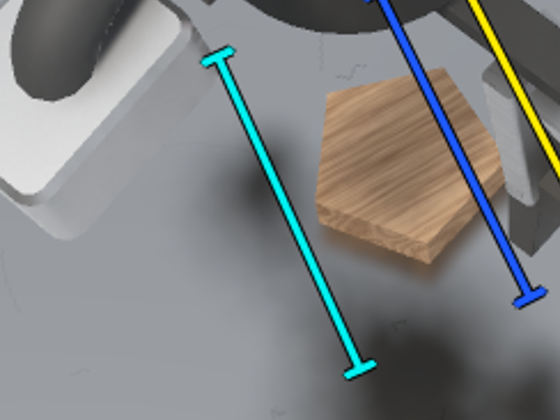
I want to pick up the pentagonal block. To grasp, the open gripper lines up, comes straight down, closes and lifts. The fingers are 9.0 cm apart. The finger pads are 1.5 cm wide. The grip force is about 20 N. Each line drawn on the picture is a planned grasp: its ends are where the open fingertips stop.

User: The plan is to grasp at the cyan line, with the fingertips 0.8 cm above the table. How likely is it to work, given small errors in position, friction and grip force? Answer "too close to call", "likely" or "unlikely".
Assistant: unlikely
